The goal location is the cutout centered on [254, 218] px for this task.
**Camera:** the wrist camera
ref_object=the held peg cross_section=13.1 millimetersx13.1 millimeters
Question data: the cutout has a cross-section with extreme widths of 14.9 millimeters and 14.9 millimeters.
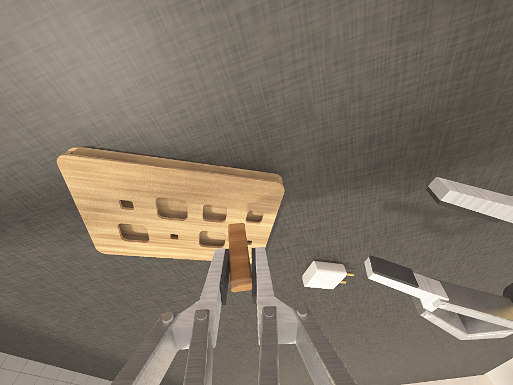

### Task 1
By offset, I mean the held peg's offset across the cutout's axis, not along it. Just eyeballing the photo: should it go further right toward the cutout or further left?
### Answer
It should go further right.
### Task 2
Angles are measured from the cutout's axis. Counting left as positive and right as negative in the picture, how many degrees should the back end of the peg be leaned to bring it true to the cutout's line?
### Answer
5.5°
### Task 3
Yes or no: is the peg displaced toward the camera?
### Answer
Yes
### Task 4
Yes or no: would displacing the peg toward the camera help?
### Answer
No
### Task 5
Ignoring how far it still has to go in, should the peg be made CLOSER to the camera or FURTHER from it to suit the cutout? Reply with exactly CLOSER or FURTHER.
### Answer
FURTHER
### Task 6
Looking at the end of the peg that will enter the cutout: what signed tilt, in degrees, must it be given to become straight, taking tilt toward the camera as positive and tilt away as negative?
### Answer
4.2°
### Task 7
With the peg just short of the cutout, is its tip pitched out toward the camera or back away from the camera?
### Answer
Back away from the camera
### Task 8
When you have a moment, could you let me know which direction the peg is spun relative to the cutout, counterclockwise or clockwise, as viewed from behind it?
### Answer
Counterclockwise
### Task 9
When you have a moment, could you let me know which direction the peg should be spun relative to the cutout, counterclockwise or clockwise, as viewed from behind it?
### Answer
Clockwise
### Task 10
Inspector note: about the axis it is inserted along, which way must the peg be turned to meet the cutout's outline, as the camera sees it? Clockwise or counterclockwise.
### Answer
clockwise
